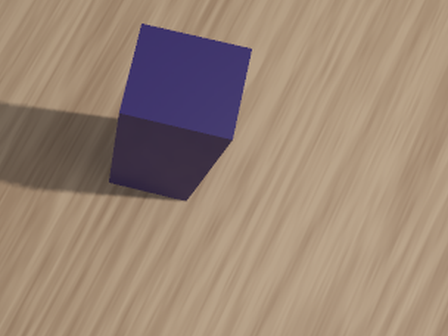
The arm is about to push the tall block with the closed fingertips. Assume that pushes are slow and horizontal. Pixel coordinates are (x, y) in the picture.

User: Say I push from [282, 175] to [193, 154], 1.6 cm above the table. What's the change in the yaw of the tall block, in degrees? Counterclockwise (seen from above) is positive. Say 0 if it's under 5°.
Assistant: 0
